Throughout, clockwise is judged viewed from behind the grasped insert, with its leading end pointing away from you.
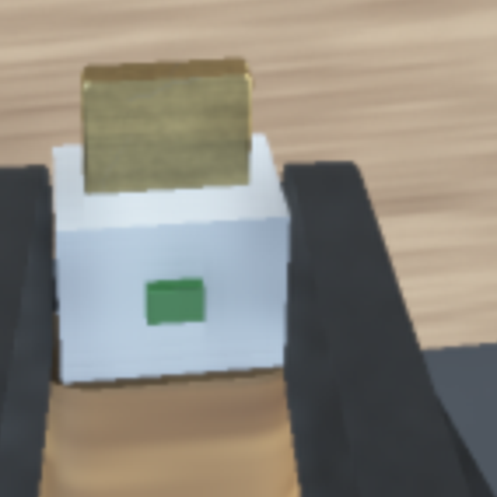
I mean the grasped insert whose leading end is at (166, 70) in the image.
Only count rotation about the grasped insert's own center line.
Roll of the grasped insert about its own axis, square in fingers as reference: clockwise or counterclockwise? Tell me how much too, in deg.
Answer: 5 deg clockwise
